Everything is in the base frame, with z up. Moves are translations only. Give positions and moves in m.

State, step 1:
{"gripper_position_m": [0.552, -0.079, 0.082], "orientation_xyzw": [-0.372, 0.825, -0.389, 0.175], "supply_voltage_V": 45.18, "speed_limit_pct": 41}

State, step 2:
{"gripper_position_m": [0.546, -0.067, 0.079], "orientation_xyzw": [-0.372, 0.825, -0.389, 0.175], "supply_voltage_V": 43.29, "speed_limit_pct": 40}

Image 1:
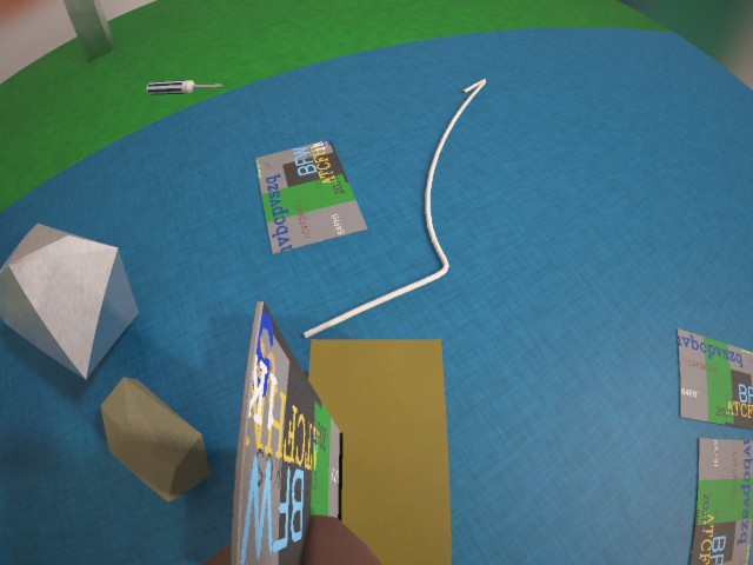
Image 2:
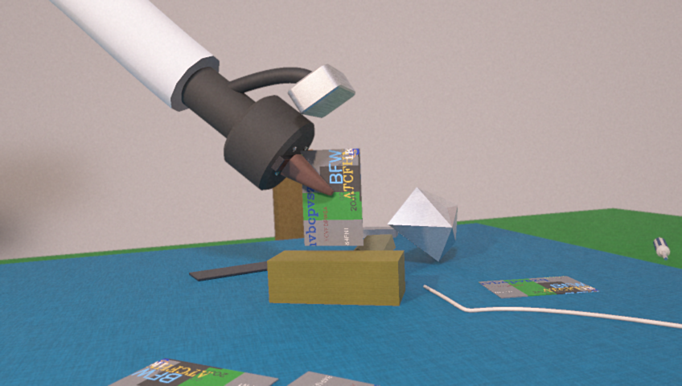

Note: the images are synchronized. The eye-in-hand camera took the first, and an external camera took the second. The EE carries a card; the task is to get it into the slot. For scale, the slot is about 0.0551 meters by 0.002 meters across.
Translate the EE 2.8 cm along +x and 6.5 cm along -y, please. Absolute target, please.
[0.574, -0.132, 0.079]

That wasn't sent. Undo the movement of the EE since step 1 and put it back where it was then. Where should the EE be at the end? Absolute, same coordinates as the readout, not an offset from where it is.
[0.552, -0.079, 0.082]
